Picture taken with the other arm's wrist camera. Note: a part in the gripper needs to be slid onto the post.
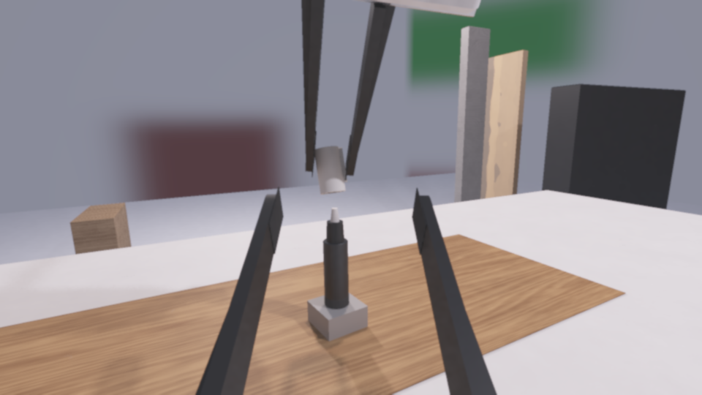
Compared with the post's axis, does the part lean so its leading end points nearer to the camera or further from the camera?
Nearer
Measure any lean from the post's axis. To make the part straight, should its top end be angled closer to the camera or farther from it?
It should be angled closer to the camera.
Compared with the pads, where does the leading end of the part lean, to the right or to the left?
Right
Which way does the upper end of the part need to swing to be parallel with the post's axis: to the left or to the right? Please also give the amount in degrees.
7 deg right
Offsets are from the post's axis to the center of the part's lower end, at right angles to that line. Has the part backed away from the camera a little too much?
No
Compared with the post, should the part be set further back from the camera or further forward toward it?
Further back
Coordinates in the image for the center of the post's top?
(334, 208)
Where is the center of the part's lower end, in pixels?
(333, 192)
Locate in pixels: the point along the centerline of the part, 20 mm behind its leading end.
(329, 166)
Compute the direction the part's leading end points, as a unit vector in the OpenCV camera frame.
[0.15, 0.99, -0.03]
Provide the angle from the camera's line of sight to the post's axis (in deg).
77
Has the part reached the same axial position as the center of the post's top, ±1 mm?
No
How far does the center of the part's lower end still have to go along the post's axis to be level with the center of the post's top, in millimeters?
15 mm
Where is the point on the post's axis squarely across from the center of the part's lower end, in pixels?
(334, 190)
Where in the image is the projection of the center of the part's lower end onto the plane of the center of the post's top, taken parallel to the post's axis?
(333, 211)
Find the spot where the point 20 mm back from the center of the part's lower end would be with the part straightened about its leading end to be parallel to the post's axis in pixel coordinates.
(332, 166)
